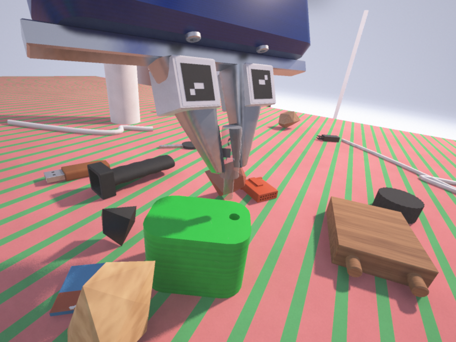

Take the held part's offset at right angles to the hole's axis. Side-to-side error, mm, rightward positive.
-4 mm
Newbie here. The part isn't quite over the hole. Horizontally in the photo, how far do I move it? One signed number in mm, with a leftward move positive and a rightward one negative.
-4 mm
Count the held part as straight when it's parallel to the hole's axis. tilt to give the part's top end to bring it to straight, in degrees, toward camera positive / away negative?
+3°
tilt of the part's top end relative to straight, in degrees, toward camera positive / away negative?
-3°
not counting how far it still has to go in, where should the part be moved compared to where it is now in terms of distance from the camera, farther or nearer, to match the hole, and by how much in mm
nearer, 2 mm
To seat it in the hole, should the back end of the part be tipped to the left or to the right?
right
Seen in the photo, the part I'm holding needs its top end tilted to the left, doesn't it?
No
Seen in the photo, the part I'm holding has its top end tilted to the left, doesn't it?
Yes
